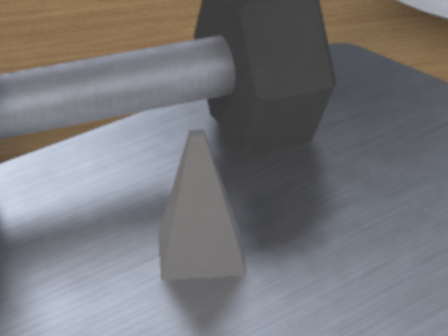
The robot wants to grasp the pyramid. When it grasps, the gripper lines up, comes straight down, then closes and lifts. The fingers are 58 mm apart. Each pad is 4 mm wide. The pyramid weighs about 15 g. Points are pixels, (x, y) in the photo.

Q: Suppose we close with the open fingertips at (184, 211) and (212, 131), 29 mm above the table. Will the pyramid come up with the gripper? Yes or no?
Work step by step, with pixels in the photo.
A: Way in: clear.
The fingers overlap it by 19 mm from their tips.
Width at the pads: 14 mm
Once gripped, the pads press on it about 15° from head-on.
Weight: about 15 g
Center of mass: (200, 220), 1 mm horizontally from the middle of where it's gripped
The pads can hold that.
Answer: Yes
